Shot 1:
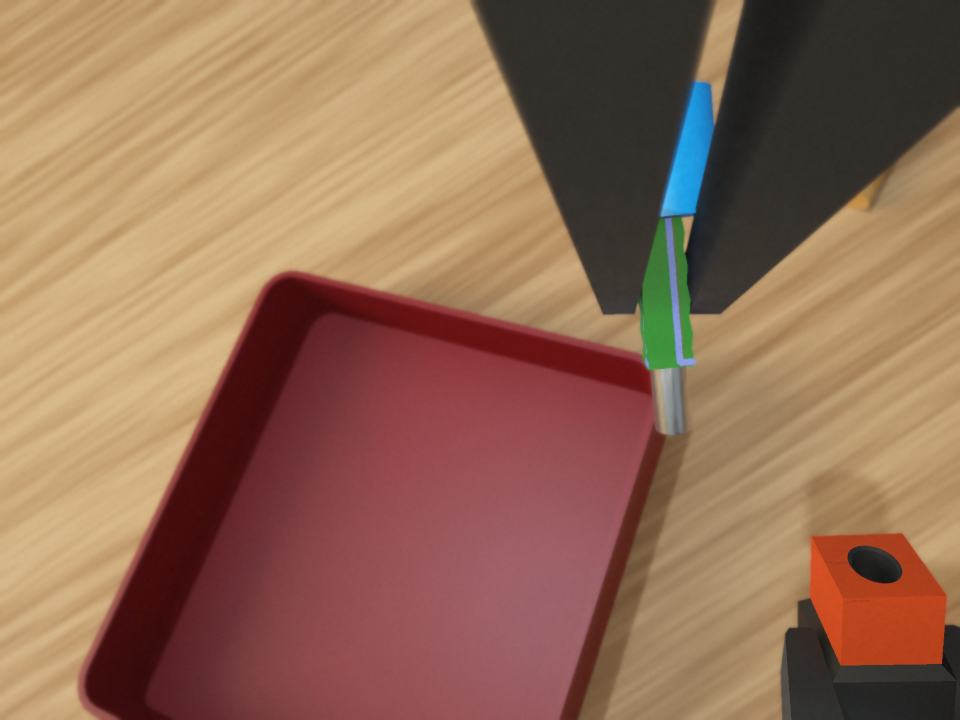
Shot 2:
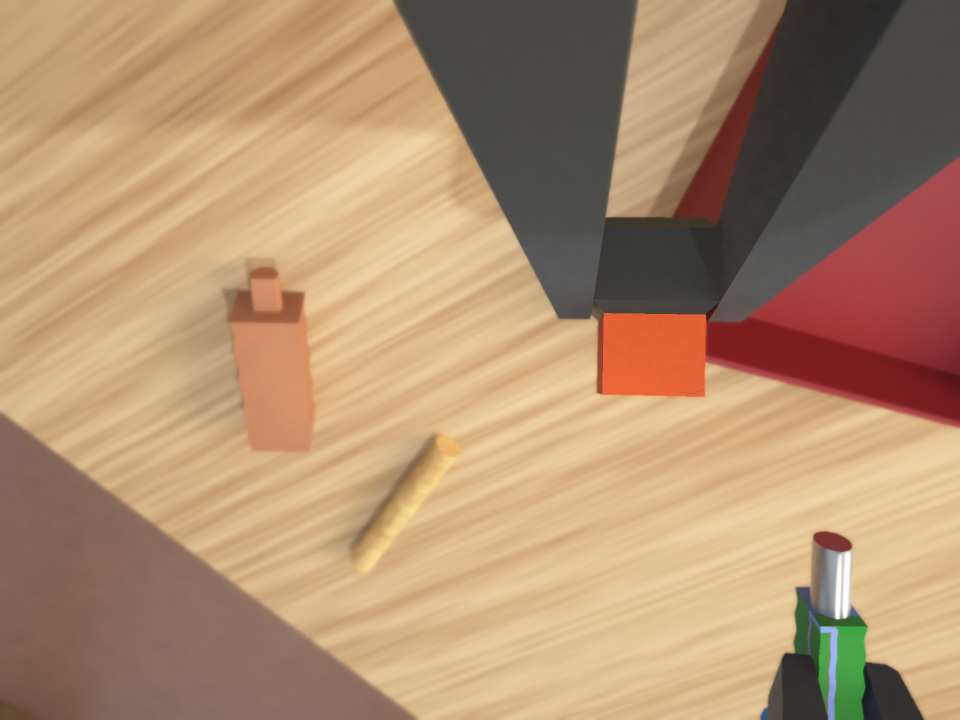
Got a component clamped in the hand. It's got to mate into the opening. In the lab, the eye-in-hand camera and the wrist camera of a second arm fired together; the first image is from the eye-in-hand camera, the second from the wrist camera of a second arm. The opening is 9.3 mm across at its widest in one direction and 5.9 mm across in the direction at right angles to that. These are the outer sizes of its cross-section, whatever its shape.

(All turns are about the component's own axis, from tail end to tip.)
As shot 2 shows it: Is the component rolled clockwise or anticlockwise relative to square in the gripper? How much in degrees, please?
anticlockwise, 1°
